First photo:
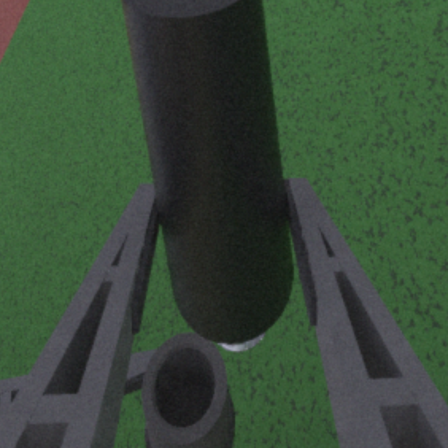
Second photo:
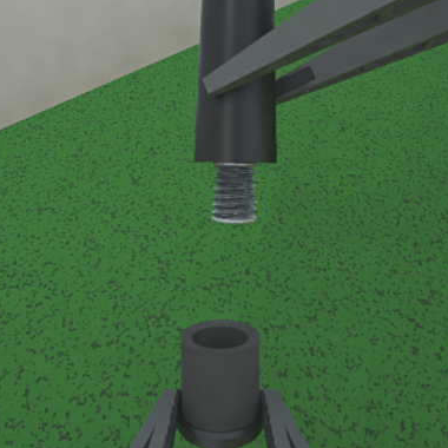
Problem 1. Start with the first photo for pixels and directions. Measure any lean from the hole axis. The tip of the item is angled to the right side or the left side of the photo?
It is angled to the right side.
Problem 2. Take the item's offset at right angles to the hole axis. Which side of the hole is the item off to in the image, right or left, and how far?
Right, 15.8 mm
